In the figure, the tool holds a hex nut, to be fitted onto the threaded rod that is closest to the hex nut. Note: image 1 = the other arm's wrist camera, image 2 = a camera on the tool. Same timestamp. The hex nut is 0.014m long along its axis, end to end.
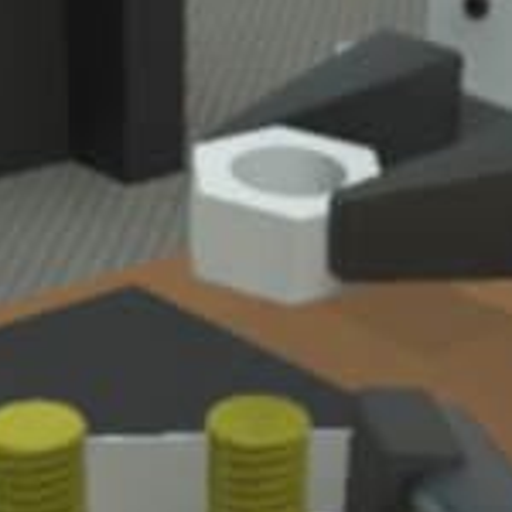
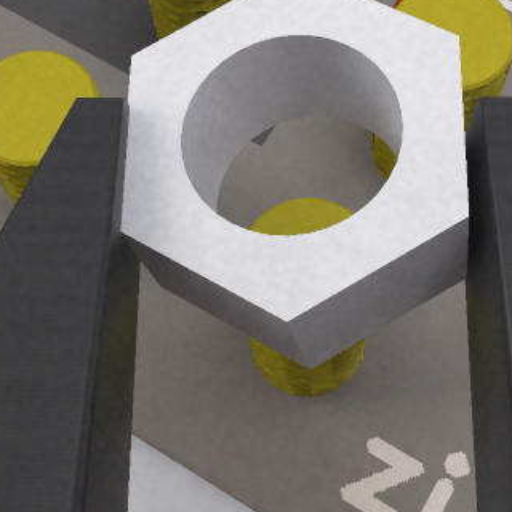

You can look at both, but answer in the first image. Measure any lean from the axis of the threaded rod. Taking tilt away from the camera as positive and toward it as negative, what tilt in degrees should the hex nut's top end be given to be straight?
+6°
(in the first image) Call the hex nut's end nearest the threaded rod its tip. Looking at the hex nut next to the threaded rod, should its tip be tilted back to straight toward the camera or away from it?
Its tip should be tilted back toward the camera.
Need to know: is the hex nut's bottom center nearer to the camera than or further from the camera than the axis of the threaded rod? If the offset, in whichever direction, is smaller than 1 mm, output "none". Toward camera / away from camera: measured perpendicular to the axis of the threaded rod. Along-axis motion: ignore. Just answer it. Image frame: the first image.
Further
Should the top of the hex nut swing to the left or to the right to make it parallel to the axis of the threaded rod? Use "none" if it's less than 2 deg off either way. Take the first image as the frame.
Left
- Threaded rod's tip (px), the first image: (257, 417)
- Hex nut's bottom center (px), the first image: (280, 255)
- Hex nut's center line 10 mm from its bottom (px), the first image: (286, 193)
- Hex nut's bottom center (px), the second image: (312, 202)
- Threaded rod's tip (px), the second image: (309, 260)
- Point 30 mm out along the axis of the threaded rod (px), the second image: (311, 139)
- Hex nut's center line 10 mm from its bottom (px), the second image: (296, 151)
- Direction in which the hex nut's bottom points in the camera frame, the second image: [0.14, 0.40, 0.90]
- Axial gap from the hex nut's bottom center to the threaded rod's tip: 25 mm
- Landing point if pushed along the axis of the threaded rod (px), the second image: (310, 293)
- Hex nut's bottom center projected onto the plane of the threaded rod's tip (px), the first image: (277, 410)
